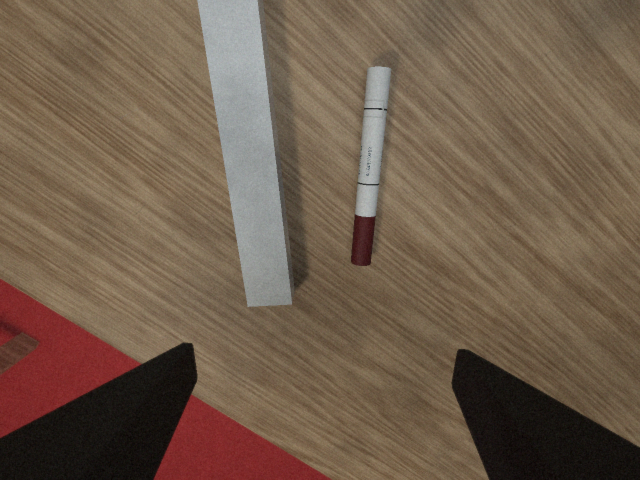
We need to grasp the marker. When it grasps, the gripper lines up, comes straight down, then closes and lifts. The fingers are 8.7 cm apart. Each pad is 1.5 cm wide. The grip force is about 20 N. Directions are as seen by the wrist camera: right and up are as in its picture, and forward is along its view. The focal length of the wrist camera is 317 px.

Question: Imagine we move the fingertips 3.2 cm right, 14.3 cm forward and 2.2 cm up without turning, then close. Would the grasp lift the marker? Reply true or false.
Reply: false

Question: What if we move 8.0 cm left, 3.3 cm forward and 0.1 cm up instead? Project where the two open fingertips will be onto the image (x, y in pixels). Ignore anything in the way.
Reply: (45, 330) and (240, 334)

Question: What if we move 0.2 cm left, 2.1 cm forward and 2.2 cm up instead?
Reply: (211, 287) and (427, 291)

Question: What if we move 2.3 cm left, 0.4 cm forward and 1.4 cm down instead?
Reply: (136, 395) and (383, 401)

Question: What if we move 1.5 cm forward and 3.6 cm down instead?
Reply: (210, 440) and (437, 447)

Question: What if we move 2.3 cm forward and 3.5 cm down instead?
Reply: (217, 425) and (431, 431)
